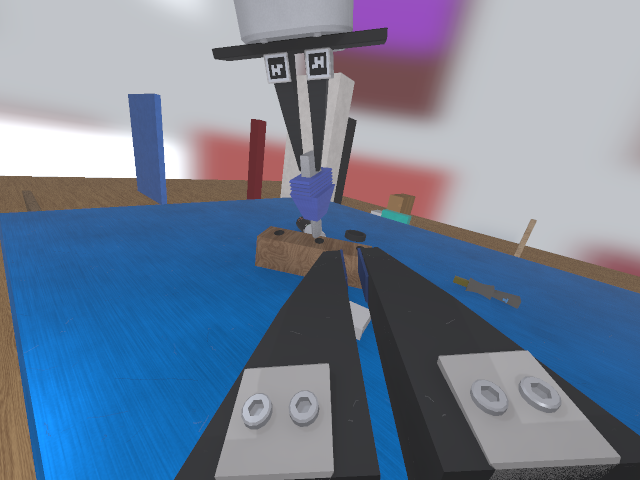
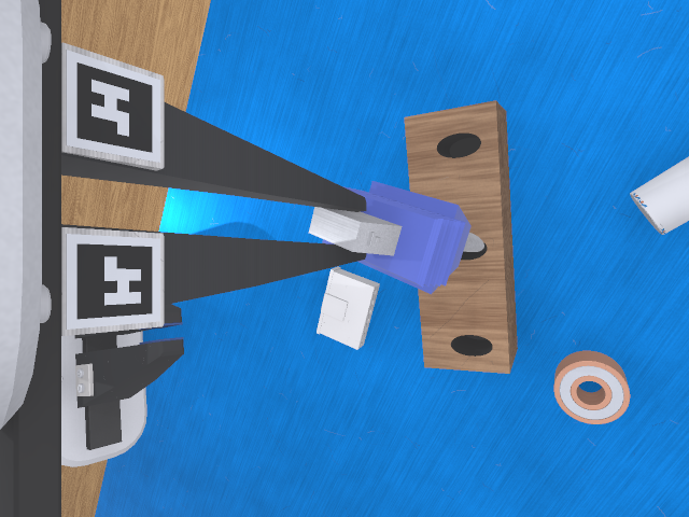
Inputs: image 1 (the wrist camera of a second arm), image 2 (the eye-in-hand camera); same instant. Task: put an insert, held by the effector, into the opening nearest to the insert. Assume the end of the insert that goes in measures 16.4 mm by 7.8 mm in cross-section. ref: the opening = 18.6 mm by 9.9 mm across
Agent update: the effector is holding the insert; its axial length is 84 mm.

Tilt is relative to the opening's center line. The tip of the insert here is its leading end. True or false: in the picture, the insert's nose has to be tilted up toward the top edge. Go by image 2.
True
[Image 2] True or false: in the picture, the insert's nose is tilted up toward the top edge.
False
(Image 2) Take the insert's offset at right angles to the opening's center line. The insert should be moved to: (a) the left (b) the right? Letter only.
a
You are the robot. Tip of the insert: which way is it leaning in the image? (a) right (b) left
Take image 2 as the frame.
a
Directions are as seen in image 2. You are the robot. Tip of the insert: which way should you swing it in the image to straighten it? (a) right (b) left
b
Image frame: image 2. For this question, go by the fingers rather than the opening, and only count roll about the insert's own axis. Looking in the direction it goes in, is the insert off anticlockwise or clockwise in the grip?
clockwise
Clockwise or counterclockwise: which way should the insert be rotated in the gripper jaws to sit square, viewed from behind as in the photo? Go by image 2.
Counterclockwise
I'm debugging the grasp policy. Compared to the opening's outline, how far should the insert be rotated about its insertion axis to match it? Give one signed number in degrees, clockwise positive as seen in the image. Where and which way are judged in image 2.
-19°
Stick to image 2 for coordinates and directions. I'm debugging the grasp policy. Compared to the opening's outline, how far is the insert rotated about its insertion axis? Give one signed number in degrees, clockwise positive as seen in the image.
19°
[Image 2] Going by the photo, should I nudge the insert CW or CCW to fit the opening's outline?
Nudge it 19° CCW.
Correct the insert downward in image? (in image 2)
Yes
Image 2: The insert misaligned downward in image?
No
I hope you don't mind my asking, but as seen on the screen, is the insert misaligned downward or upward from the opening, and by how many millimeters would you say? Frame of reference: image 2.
Upward, 3.9 mm
